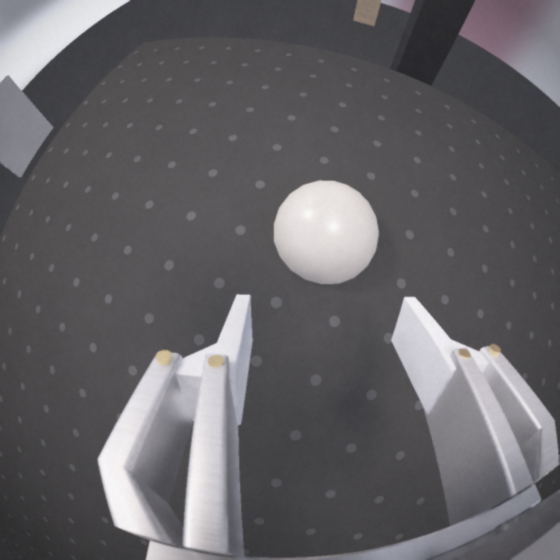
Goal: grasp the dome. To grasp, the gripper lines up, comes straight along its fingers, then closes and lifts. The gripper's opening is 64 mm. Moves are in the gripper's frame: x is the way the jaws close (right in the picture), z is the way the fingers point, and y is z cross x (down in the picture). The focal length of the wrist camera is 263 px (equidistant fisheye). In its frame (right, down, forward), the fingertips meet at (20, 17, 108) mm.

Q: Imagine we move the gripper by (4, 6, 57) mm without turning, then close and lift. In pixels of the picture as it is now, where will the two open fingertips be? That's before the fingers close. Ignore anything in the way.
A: (267, 272) and (367, 275)

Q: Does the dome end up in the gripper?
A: No
